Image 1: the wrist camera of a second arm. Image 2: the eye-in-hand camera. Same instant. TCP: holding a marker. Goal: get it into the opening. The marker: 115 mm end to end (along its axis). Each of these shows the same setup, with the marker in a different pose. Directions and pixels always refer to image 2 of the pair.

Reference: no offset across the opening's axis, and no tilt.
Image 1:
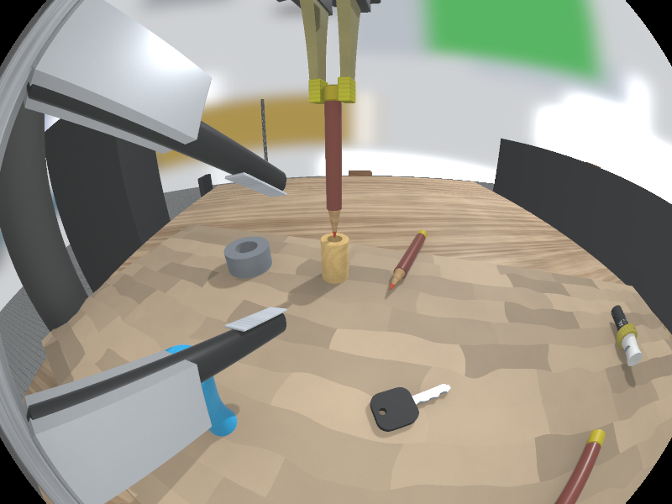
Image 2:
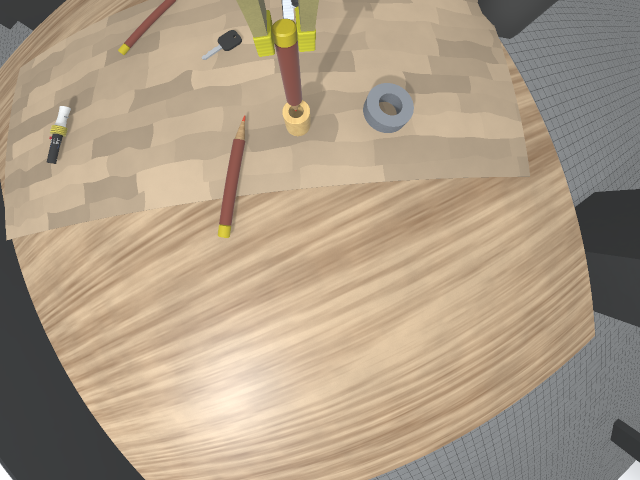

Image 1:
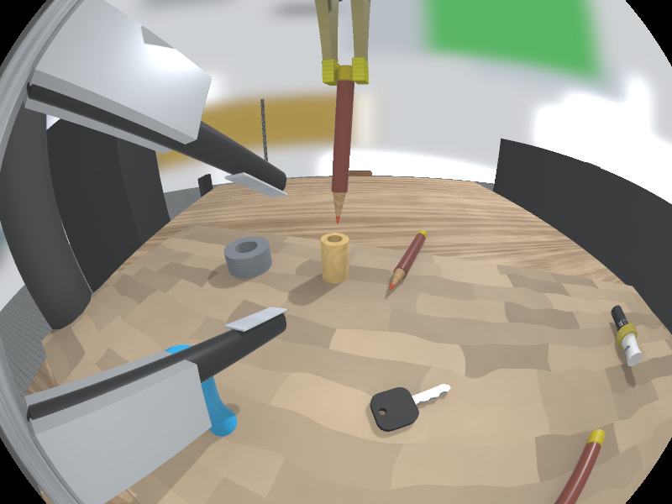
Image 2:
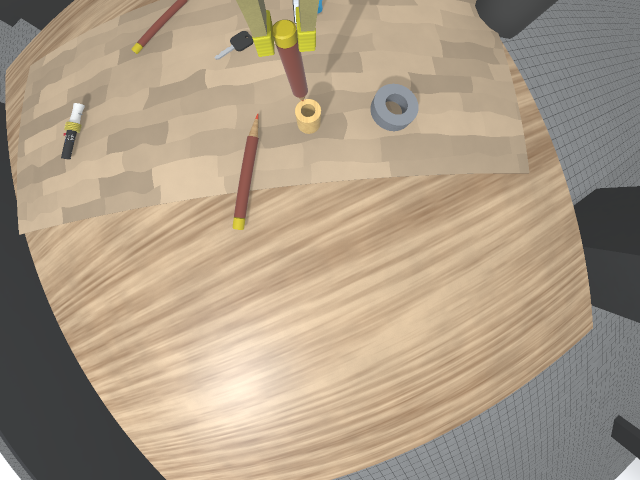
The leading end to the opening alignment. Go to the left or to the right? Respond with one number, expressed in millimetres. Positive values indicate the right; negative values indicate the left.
3.6
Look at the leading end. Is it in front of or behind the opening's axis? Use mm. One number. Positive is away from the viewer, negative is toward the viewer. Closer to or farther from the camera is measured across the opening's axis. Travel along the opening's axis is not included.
3.6
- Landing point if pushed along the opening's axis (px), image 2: (303, 107)
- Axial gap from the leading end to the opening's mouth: 15.1 mm

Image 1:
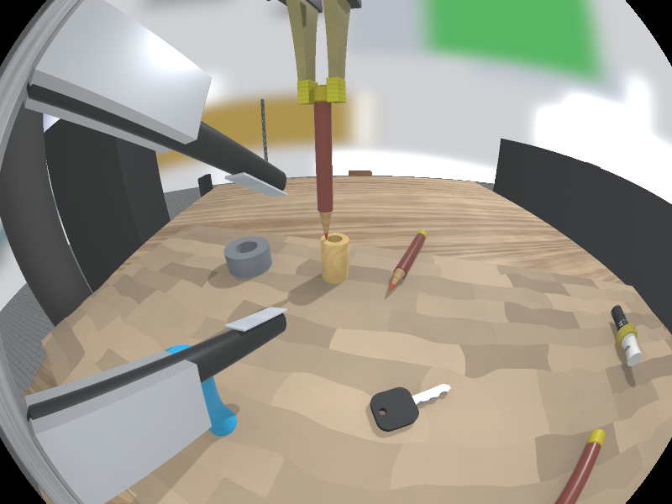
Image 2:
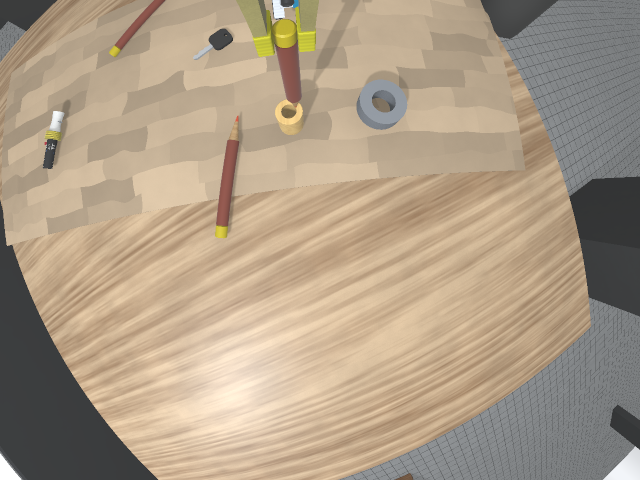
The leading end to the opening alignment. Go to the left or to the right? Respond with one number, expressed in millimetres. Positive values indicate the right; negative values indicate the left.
-6.1
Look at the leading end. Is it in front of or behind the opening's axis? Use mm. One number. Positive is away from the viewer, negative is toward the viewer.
2.6
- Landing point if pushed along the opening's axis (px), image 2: (295, 107)
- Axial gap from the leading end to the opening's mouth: 0.2 mm
